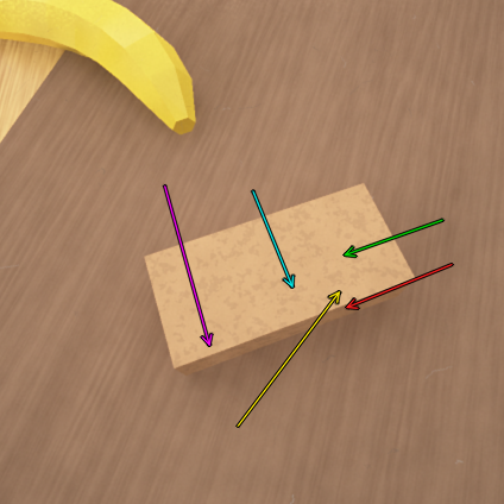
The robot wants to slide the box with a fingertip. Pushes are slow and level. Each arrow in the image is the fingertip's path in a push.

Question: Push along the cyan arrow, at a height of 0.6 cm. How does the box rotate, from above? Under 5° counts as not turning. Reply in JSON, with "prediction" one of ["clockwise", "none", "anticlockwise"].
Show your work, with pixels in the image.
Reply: The push goes from (253, 191) to (292, 286).
In the image, it goes mostly down.
The center of mass is at (277, 277).
The push's line passes right of the center of mass.
Pushing down, right of the center of mass, turns it clockwise.
Answer: {"prediction": "clockwise"}
